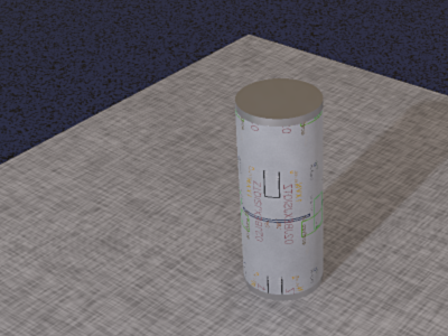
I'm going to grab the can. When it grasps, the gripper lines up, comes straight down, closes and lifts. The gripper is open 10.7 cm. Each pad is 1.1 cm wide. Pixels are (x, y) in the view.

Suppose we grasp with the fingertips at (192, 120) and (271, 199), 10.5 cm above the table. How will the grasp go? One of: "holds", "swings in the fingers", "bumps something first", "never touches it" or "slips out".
never touches it
